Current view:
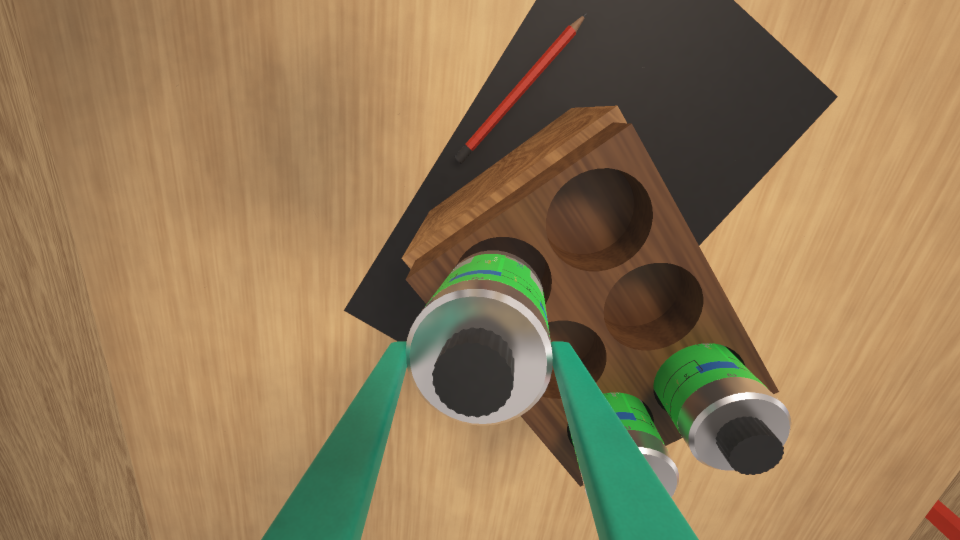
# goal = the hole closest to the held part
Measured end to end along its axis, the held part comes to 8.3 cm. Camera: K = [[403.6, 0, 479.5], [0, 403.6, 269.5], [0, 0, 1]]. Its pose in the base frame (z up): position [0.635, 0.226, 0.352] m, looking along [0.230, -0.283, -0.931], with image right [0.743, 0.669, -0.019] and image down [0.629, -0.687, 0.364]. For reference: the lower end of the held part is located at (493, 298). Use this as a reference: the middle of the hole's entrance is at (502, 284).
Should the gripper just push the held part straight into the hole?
Not yet. Swing the held part's back end 5° right and 8° to the far side, pivoting on its leading end. Move the held part 4.7 mm right. Then guide it straight in.
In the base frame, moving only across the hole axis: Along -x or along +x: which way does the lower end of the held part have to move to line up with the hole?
+x
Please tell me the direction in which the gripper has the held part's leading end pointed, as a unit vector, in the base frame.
[0.16, -0.04, -0.99]
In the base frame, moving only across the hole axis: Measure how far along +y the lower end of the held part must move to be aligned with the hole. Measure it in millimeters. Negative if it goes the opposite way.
+2.9
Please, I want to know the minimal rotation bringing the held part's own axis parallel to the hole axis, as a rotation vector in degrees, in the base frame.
[2, 9, 0]
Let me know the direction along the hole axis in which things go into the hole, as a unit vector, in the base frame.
[0.00, 0.00, -1.00]
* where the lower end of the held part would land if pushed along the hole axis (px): (493, 283)
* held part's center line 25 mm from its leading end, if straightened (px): (494, 322)
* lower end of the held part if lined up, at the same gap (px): (503, 299)
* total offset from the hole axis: 4.8 mm
